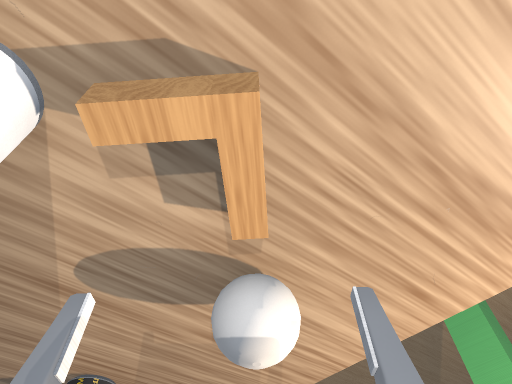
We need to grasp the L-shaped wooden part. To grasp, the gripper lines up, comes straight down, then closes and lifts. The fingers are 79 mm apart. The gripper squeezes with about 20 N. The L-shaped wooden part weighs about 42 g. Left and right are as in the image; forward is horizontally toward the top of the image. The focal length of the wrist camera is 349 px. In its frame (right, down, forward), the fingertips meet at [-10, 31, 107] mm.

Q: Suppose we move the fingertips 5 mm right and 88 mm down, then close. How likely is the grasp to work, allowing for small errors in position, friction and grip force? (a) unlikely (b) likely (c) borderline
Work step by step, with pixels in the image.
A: Open fingertips: [163, 145] and [320, 141]
Their height above the table: 11 mm
Way in: clear.
The fingers overlap it by 12 mm from their tips.
Width at the pads: 20 mm
Once gripped, the pads press on it head-on.
Weight: about 42 g
Center of mass: [211, 144], 15 mm horizontally from the middle of where it's gripped
The pads can hold that.
Answer: b
